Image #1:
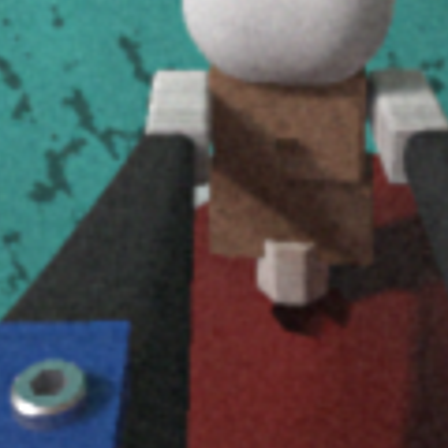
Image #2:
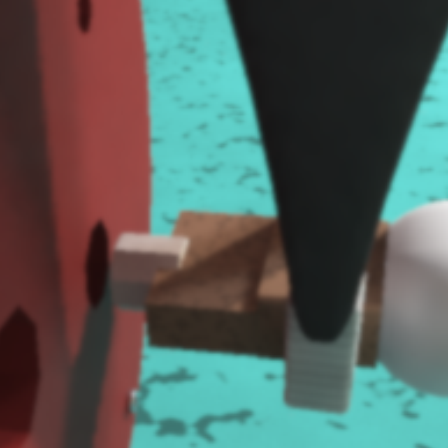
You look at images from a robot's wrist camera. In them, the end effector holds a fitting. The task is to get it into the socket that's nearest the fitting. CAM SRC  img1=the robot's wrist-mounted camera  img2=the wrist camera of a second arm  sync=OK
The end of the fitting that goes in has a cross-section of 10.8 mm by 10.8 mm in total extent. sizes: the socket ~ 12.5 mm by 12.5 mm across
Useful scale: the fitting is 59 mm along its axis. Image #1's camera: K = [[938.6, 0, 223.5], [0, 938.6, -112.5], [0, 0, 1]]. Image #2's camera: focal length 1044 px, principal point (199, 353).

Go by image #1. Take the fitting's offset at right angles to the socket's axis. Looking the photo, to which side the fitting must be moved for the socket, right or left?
Right
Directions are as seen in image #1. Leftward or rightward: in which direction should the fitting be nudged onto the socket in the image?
Rightward
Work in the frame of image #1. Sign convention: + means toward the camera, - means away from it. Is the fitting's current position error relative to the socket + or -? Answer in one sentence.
The error is -.
